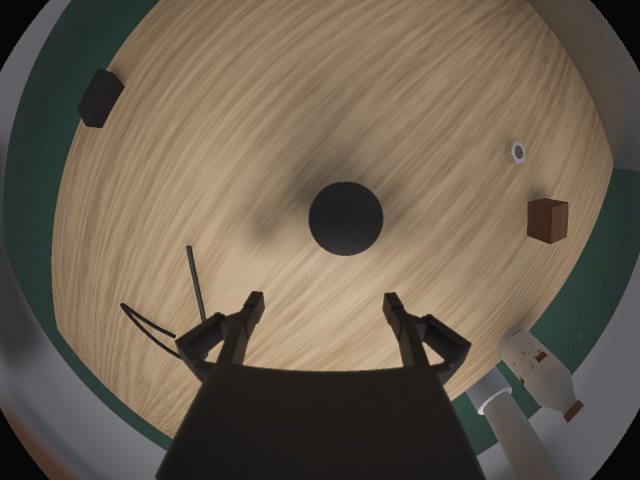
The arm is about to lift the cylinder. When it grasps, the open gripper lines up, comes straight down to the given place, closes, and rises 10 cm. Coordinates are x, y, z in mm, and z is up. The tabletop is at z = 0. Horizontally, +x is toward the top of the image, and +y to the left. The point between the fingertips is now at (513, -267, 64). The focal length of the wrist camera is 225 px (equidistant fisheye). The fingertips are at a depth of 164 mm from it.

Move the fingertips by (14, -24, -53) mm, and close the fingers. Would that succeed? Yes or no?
No

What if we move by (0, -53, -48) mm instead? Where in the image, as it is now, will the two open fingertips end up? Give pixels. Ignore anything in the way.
(331, 276) and (421, 275)

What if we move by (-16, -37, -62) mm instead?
(315, 285) and (400, 283)

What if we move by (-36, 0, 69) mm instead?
(247, 401) and (397, 403)

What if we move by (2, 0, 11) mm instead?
(260, 305) and (386, 306)

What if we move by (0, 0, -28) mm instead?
(272, 284) and (375, 285)

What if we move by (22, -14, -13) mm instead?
(283, 267) and (398, 267)
